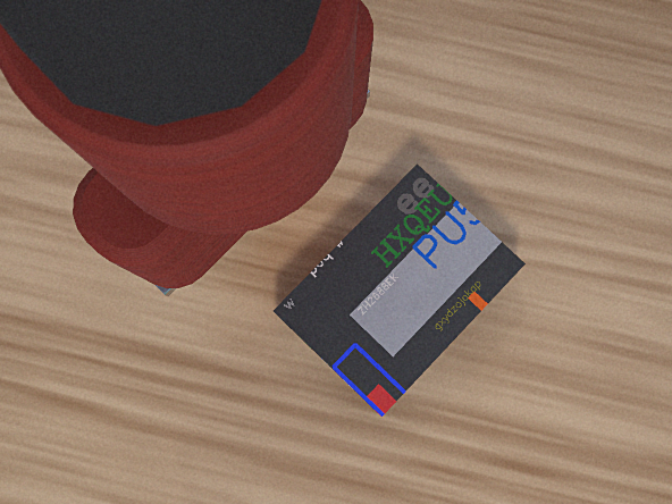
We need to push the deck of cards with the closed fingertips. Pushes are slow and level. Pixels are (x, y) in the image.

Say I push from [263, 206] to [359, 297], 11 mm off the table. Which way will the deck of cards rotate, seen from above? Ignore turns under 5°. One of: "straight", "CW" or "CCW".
CCW
